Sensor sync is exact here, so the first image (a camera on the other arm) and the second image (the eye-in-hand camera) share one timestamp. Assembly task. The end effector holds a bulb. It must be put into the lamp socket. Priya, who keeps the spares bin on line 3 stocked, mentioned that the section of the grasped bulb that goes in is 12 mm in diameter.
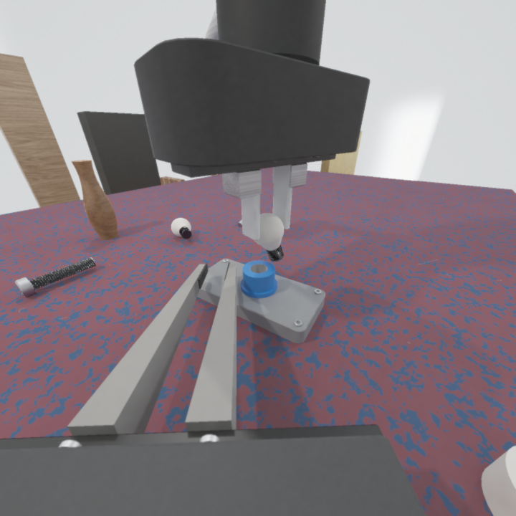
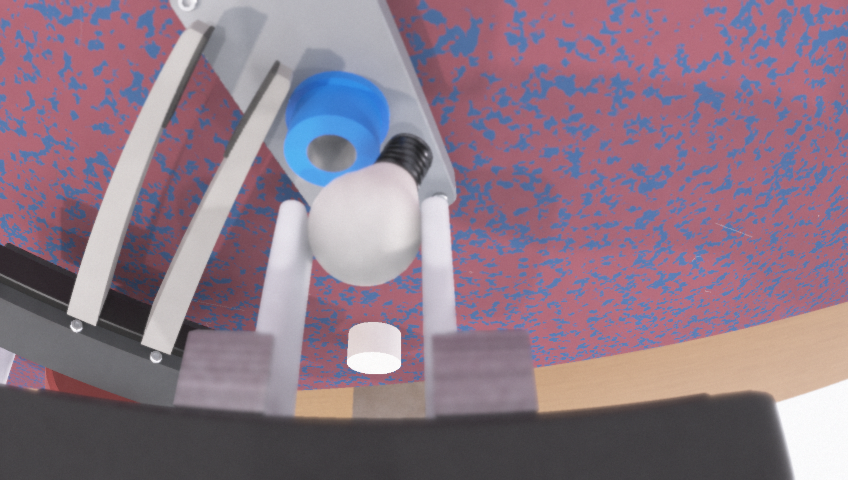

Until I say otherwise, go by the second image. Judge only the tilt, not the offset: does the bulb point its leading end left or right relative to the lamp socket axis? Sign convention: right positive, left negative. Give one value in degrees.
+21.0

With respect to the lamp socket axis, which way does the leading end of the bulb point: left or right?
right

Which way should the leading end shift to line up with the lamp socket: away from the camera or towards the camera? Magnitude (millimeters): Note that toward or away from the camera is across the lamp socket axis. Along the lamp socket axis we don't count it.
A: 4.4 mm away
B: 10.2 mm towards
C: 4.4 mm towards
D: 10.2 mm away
A

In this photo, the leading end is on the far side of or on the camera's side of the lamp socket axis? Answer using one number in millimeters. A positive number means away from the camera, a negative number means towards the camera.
-4.4

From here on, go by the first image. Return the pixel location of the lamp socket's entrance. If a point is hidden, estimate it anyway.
(258, 268)

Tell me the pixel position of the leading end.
(276, 256)

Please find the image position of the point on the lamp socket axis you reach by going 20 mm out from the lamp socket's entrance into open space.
(258, 243)

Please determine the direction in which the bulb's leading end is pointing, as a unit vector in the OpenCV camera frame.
[0.31, 0.71, 0.63]

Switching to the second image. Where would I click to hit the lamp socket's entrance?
(331, 153)

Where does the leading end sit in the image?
(410, 152)

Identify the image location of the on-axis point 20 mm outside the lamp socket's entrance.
(321, 214)

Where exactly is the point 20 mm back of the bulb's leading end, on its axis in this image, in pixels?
(377, 207)

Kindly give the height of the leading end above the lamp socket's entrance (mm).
2.1

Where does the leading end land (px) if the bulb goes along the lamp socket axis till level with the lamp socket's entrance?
(410, 146)

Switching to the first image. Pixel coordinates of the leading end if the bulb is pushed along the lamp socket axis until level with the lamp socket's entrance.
(276, 259)

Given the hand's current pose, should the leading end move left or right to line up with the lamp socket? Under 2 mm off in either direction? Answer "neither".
left

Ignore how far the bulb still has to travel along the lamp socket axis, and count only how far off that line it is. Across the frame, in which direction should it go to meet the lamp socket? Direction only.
left
